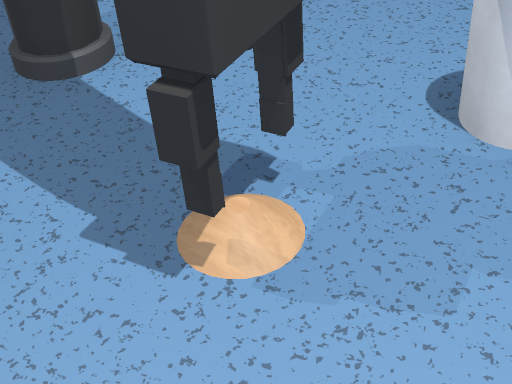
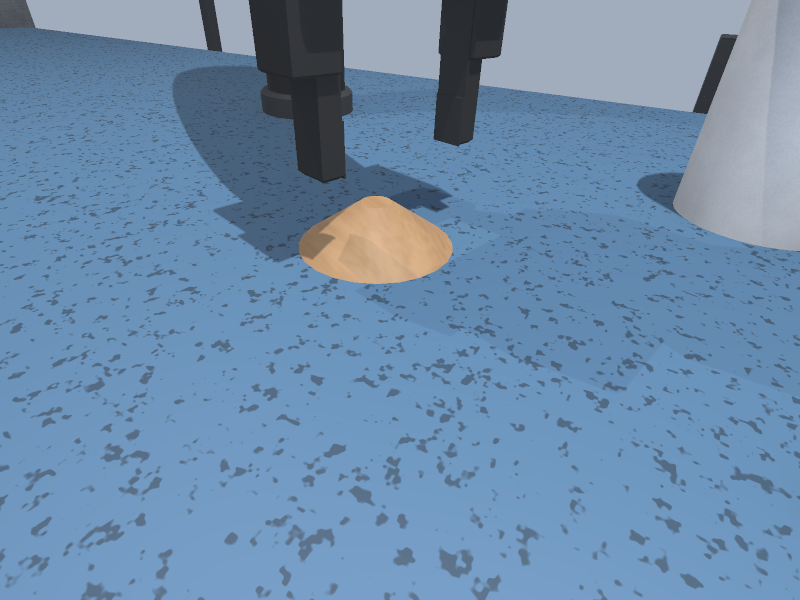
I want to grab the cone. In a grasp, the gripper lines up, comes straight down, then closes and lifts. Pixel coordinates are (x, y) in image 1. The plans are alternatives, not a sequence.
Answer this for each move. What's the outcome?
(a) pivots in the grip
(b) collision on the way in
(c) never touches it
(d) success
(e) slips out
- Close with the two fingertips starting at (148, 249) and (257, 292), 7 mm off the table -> c
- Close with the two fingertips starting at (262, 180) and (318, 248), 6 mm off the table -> e
